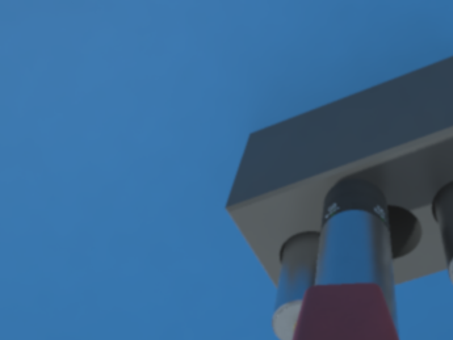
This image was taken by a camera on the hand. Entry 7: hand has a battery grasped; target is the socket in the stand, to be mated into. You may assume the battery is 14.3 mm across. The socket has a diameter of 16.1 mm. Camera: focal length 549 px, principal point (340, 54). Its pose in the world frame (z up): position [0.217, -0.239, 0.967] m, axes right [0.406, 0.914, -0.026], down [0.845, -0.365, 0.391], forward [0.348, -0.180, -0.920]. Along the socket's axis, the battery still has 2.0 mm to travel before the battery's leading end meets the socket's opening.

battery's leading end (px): (355, 205)
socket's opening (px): (387, 232)
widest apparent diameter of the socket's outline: 69 px
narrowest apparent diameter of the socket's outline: 54 px
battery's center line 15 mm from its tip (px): (354, 247)
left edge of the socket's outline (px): (353, 233)
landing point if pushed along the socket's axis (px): (355, 200)
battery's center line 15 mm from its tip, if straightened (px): (355, 254)
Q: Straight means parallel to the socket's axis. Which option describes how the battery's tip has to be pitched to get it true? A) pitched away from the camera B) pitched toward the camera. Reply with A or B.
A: B
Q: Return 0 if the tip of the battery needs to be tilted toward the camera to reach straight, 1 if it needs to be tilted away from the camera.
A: 0
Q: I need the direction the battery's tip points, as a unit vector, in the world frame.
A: [0.11, -0.04, -0.99]
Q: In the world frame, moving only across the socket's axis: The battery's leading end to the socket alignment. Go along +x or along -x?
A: +x
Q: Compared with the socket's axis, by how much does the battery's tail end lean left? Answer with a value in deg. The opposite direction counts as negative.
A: 0
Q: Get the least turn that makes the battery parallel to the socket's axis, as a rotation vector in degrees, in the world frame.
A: [2, 6, 0]
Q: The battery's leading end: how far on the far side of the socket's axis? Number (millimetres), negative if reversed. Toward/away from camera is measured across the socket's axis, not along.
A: -10
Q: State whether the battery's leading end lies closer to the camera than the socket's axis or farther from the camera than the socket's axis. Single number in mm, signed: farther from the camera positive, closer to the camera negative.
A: -10
